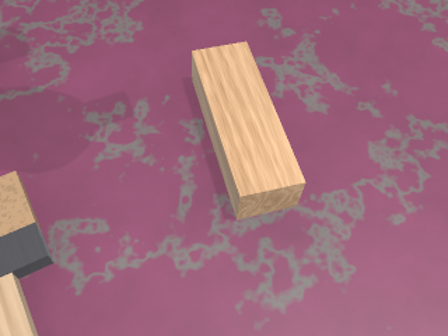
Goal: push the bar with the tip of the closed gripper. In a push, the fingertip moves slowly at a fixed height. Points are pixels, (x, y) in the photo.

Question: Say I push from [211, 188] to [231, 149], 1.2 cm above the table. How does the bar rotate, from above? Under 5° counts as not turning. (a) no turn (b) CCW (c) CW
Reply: b
